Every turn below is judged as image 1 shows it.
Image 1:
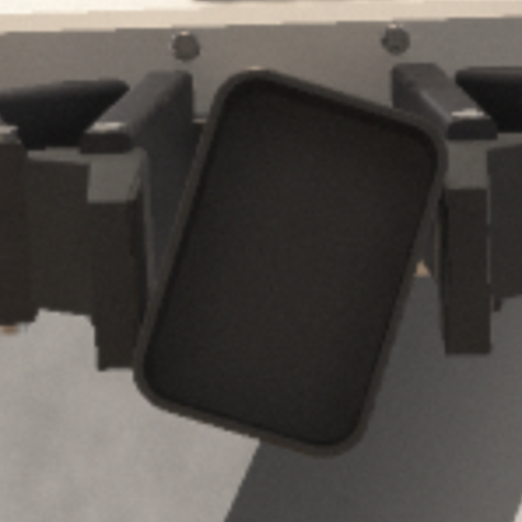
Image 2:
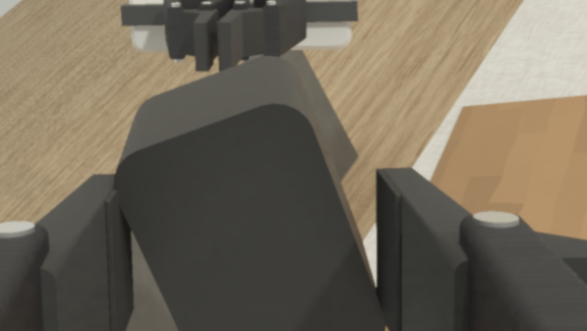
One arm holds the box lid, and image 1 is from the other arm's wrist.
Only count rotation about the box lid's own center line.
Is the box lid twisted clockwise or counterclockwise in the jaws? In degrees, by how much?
20 degrees clockwise
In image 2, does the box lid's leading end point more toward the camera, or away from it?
away
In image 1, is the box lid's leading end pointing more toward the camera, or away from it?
toward
